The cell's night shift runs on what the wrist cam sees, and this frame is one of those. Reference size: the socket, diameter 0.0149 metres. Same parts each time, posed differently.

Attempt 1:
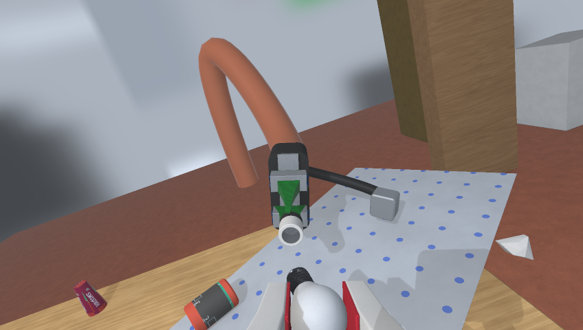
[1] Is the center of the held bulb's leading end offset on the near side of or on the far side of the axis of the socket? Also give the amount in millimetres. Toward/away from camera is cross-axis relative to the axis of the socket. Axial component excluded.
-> near side, 7.6 mm
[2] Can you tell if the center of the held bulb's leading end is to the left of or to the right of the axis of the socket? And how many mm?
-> right, 4.4 mm
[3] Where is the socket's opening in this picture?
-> [290, 235]
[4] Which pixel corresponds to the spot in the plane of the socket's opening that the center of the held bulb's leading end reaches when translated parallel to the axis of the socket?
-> [296, 226]

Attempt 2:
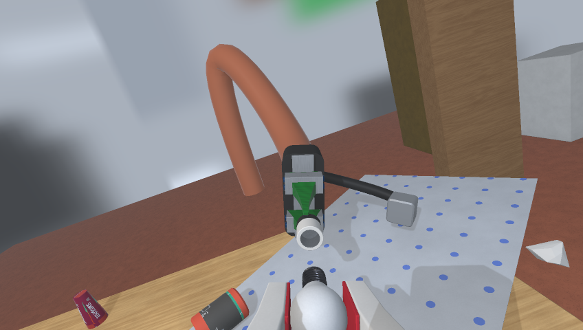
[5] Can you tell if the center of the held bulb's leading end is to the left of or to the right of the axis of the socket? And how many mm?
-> left, 0.2 mm
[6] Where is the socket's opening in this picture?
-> [310, 238]
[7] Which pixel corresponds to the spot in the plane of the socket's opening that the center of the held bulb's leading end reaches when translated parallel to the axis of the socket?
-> [309, 238]

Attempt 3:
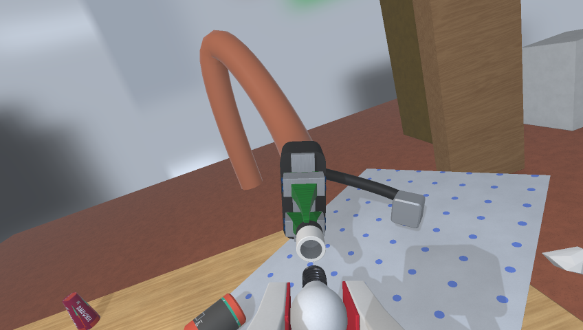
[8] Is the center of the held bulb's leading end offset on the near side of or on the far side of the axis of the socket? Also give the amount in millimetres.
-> 0.0 mm
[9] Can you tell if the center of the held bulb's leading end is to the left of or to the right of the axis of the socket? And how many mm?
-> 0.0 mm
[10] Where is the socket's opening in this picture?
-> [311, 249]
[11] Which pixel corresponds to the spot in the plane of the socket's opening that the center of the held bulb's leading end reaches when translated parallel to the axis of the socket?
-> [311, 249]

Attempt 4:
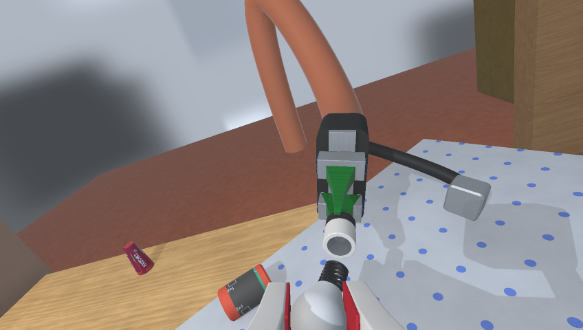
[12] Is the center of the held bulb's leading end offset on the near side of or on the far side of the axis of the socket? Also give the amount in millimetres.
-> far side, 2.2 mm
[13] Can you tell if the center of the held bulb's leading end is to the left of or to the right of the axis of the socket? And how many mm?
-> left, 0.4 mm
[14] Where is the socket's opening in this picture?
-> [339, 246]
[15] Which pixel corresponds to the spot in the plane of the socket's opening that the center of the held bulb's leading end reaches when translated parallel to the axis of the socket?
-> [338, 249]

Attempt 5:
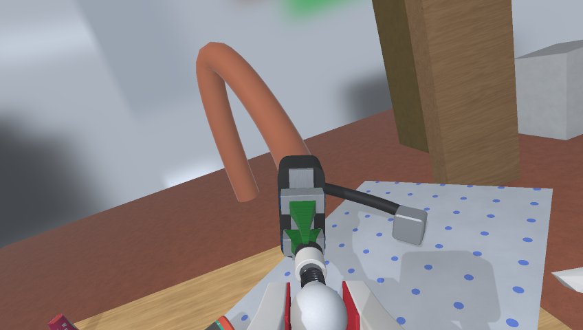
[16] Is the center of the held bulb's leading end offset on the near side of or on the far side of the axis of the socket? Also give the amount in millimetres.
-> near side, 6.0 mm
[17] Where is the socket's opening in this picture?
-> [311, 273]
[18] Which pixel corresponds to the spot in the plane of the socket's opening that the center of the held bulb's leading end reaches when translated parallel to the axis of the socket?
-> [310, 265]

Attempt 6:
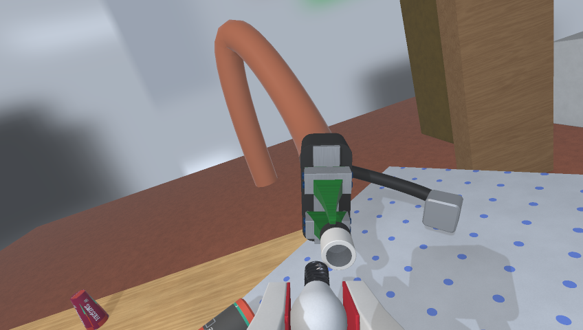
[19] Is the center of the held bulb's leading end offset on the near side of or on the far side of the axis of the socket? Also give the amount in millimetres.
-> far side, 5.5 mm
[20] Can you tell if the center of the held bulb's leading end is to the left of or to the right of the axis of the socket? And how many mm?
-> left, 13.7 mm
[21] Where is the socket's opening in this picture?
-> [338, 255]
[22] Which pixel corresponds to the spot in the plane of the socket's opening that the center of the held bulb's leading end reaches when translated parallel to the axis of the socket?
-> [316, 265]
